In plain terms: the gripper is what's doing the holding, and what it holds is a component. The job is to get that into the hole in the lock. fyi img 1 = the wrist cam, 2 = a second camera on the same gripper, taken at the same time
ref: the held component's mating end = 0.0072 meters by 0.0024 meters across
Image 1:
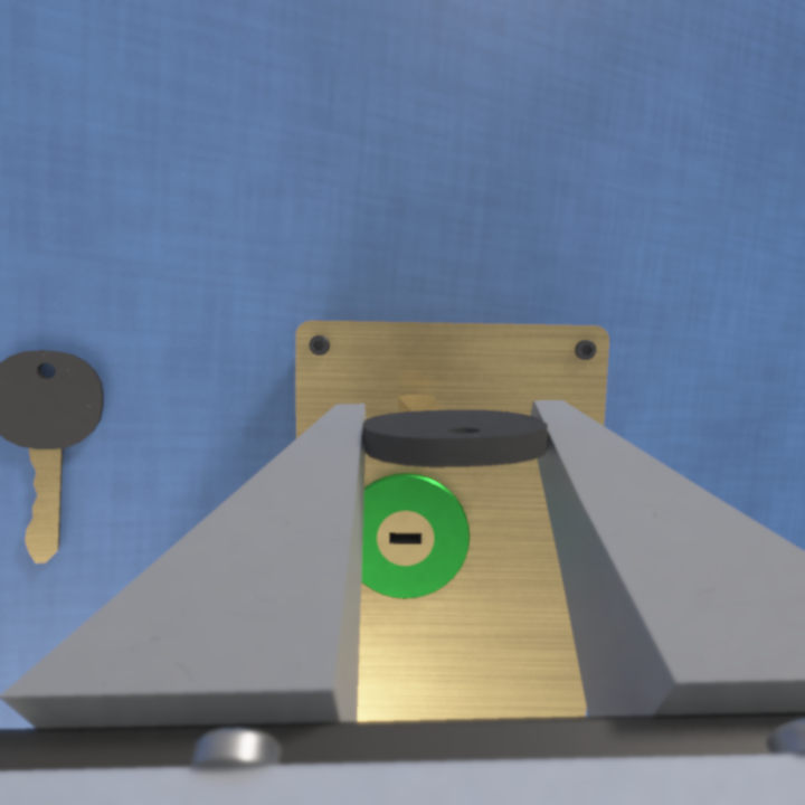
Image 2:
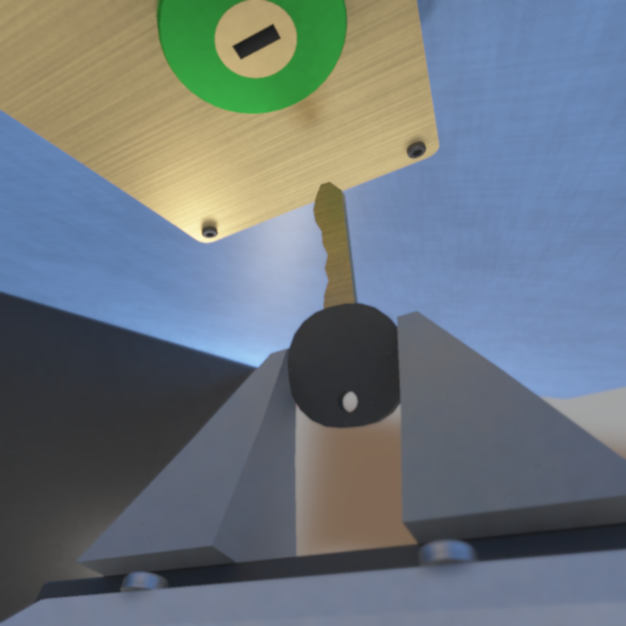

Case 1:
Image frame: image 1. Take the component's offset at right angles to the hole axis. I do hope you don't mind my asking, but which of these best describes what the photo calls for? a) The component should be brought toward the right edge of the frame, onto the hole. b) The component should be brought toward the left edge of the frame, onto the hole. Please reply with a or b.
b
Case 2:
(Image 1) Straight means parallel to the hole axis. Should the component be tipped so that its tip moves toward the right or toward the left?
Its tip should move toward the right.
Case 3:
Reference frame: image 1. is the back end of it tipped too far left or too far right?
right
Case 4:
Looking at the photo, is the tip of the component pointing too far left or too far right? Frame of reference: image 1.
It's pointing too far left.
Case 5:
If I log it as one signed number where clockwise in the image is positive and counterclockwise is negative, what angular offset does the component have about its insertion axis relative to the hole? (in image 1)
-2.0°
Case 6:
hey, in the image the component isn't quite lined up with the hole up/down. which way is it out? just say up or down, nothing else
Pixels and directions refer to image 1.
up
